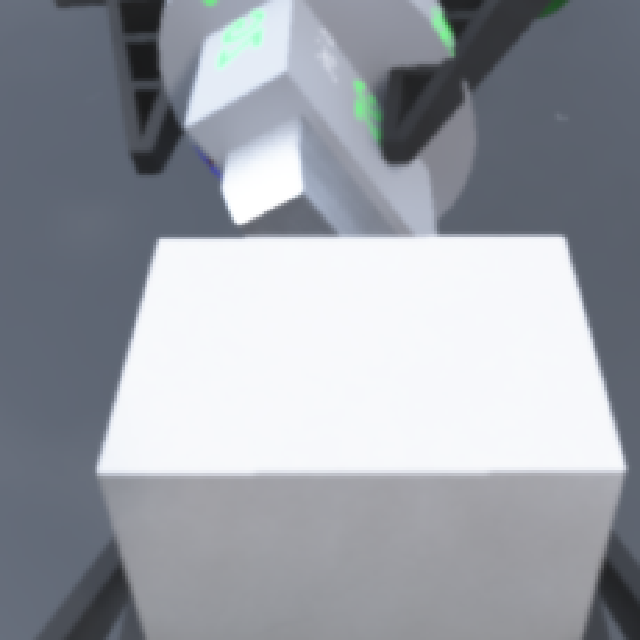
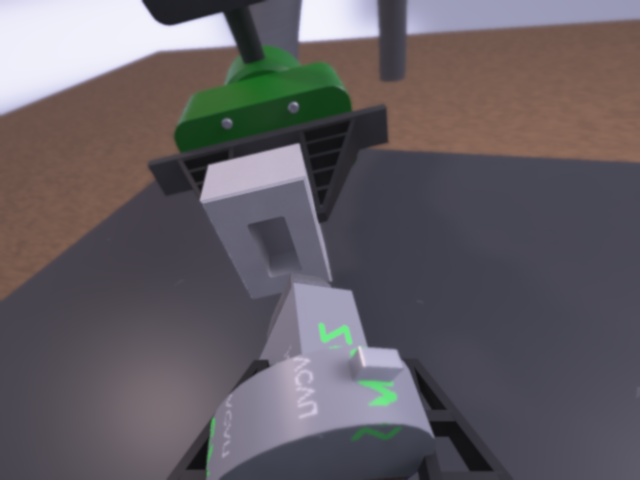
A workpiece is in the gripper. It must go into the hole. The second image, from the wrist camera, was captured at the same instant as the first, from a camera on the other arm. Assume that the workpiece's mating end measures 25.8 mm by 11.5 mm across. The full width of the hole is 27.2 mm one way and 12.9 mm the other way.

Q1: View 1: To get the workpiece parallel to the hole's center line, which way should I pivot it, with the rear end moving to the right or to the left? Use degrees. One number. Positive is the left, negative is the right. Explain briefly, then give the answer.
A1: Tip at [318, 264]
30 mm back along its center line: [322, 125]
If it were straight, that would be at [326, 125]
The difference has a component of 3.6 px to the left
At about 6.8 px/mm, that's 3.6 / 6.8 = 0.5 mm
Its rear end leans asin(0.5 / 30) = 1° that way, so its tip points to the right
Answer: -1
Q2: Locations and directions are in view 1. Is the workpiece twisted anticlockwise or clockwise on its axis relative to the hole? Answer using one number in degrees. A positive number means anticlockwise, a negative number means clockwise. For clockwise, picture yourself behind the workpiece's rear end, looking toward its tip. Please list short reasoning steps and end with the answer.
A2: Across its tip, its midline runs from [286, 279] to [350, 248]
Matched to the hole, that would run from [280, 264] to [356, 263]
So it's rolled about 31° clockwise
Answer: -31
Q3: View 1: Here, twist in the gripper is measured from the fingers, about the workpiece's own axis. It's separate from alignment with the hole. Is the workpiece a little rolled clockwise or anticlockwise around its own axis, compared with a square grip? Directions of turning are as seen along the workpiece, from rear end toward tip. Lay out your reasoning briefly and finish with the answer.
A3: Across its tip, its midline runs from [286, 279] to [350, 248]
Square in the fingers, that would run from [280, 268] to [356, 259]
So it's rolled about 23° clockwise
Answer: Clockwise
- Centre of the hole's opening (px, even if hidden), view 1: [360, 428]
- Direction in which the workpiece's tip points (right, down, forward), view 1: [0.02, 0.60, -0.80]
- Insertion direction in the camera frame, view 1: [0.00, 0.60, -0.80]
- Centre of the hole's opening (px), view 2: [276, 249]
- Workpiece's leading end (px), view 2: [295, 298]
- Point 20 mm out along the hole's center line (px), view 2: [278, 291]
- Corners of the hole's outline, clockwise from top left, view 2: [246, 224], [284, 215], [302, 270], [270, 277]
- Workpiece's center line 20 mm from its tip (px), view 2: [302, 359]
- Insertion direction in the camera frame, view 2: [-0.13, -0.65, 0.75]
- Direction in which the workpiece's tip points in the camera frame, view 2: [-0.15, -0.65, 0.75]
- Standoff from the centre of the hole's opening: 24.3 mm
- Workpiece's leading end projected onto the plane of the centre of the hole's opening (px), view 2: [290, 245]
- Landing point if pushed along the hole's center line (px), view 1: [309, 428]
